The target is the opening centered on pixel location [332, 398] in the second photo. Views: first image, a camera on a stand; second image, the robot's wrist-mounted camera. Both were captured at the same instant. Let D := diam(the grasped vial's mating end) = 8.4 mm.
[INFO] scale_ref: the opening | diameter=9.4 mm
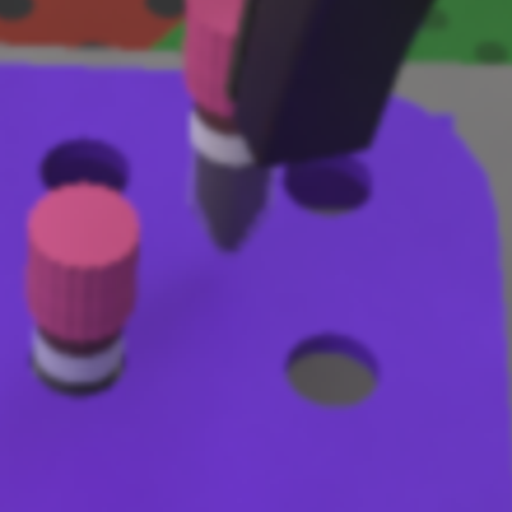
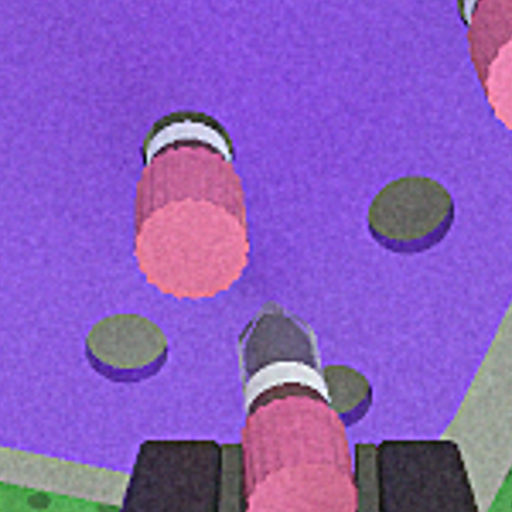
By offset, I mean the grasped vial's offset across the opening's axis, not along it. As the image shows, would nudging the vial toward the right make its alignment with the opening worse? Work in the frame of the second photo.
No

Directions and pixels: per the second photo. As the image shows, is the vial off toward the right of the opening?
No

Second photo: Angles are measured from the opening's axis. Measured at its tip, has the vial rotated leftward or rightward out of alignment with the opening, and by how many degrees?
Leftward, 1.5°

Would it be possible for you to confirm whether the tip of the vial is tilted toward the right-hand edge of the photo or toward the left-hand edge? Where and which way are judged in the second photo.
It is tilted toward the left-hand edge.

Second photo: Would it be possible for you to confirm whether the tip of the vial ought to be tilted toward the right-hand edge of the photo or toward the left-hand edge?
It ought to be tilted toward the right-hand edge.

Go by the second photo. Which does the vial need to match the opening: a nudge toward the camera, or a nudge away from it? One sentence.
It needs a nudge away from the camera.

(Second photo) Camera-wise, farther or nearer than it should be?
Nearer

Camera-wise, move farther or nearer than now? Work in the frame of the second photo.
Farther
